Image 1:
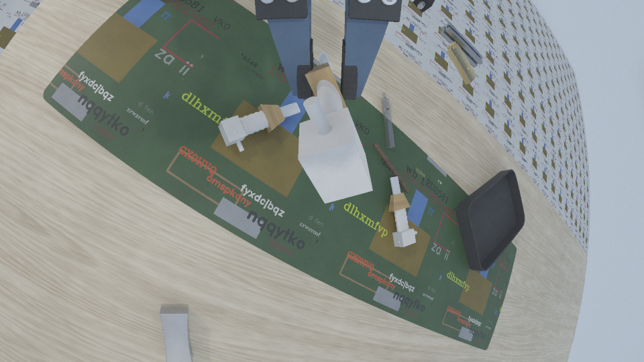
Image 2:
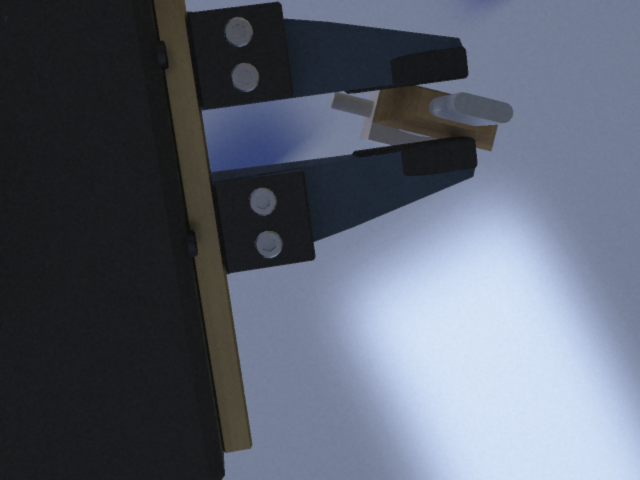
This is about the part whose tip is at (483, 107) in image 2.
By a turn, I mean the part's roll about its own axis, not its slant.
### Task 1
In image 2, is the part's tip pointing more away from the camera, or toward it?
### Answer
Toward
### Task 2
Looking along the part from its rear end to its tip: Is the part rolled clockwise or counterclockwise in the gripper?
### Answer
Counterclockwise
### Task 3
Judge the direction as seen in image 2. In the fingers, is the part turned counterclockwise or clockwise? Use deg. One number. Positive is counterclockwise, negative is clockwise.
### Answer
-21
